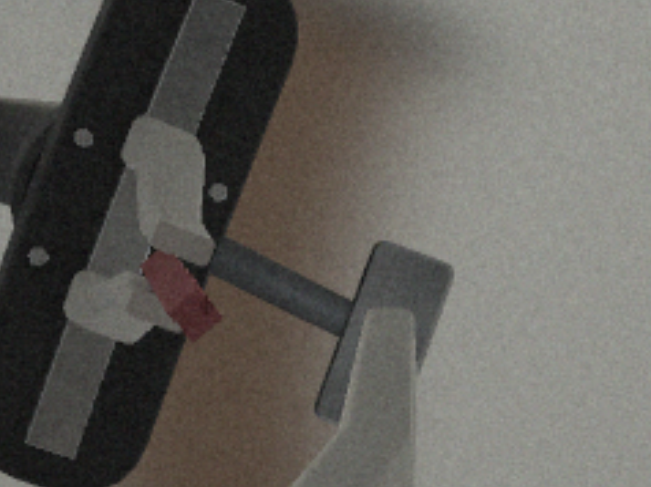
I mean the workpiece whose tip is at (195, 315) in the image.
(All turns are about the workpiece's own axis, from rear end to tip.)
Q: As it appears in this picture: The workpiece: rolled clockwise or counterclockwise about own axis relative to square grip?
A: clockwise
